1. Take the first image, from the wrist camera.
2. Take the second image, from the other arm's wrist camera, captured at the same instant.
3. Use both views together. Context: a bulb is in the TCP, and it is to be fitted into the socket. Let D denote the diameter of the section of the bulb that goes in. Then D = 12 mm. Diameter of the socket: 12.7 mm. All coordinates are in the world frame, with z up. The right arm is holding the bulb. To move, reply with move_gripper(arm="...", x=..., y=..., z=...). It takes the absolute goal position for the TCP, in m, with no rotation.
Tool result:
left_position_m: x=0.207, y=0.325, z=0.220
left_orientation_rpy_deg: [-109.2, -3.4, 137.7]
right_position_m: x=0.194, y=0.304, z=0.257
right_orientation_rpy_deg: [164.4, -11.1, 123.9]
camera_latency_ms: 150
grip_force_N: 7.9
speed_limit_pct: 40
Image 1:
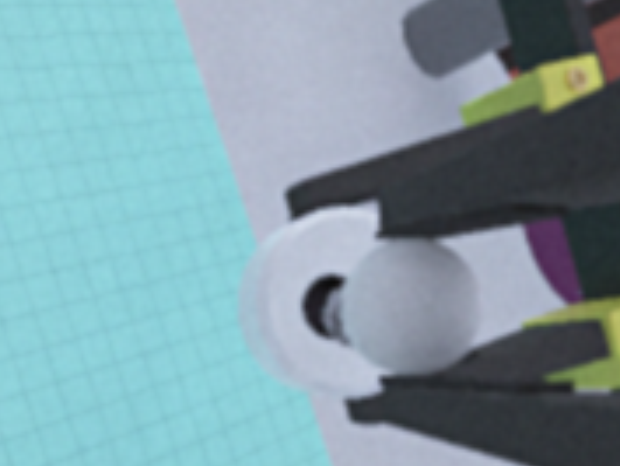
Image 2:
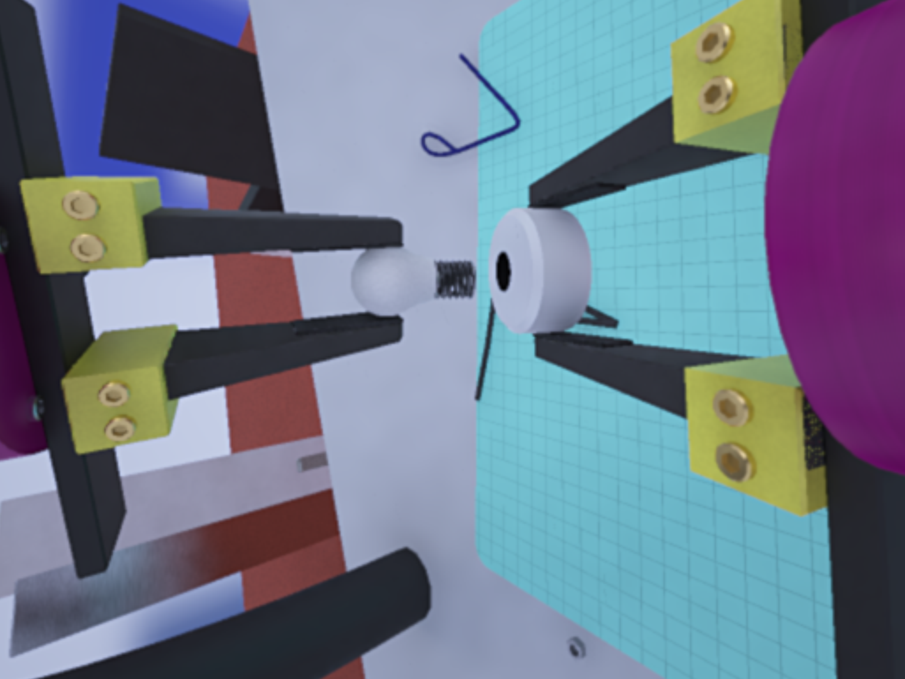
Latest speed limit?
40%
